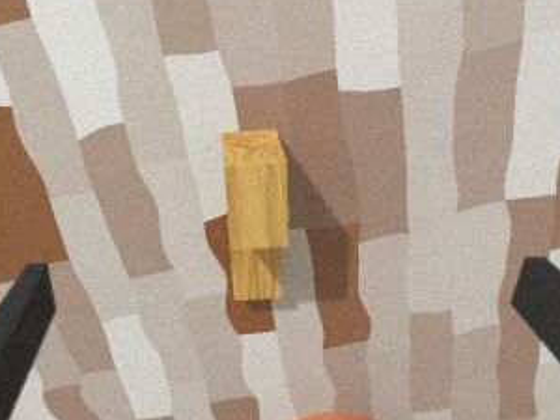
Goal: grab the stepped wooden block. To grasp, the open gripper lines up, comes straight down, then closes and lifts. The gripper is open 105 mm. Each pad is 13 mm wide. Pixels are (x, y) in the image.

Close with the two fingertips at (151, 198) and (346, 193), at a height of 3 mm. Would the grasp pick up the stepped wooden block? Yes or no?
Yes
